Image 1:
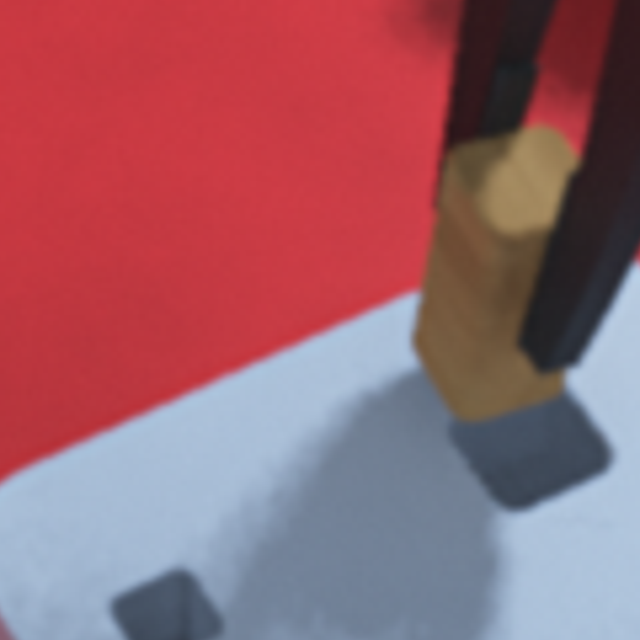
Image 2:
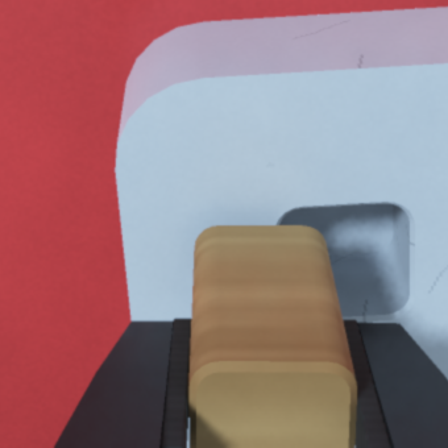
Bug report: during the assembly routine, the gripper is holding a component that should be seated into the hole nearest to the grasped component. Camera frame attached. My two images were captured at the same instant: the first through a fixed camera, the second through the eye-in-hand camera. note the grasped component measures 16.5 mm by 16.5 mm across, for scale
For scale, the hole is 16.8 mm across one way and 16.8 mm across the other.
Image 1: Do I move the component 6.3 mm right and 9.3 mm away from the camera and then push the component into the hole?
No. That move goes the wrong way. Tilt the component's back end 6° left and 4° toward the camera, pivoting on its tip. Twist it 4° counterclockwise, as seen from its back end. Shift the component 6.3 mm right and 9.3 mm toward the camera. Then slide it straight in.
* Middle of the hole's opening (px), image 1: [531, 442]
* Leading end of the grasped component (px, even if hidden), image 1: [486, 366]
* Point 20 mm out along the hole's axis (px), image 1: [537, 344]
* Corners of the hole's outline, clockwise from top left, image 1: [441, 422], [553, 370], [621, 462], [508, 517]
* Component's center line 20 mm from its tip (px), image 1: [509, 260]
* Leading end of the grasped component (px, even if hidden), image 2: [259, 283]
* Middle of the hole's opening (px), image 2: [345, 264]
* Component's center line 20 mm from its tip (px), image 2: [266, 363]
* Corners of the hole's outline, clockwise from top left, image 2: [277, 211], [410, 204], [410, 315], [283, 322]
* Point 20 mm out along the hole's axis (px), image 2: [364, 361]
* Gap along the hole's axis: 3.0 mm
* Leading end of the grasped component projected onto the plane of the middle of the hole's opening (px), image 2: [258, 270]
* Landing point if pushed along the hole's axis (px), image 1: [485, 381]
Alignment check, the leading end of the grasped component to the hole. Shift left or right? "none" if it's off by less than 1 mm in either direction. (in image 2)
Right
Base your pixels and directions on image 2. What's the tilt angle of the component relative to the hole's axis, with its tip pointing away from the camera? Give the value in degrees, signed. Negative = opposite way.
8
